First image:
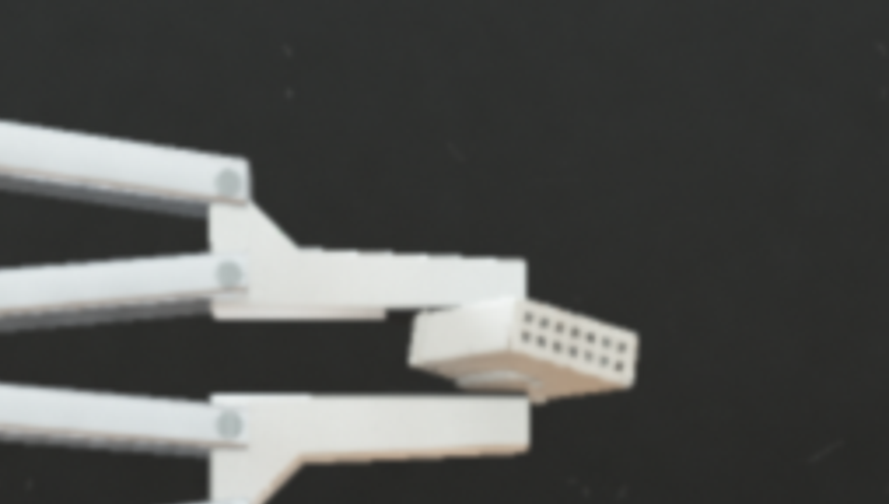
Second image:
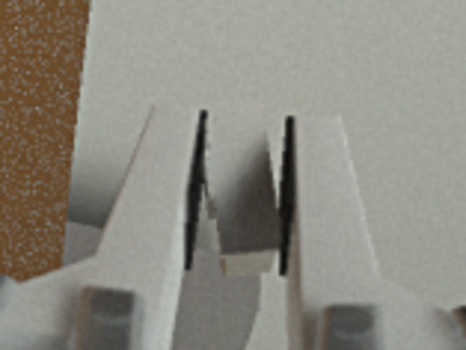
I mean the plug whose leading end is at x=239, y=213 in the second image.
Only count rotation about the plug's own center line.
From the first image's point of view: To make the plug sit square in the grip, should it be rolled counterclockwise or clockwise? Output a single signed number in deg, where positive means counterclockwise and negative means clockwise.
11
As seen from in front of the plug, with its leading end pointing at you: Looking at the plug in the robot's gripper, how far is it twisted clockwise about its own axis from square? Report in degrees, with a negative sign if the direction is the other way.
11
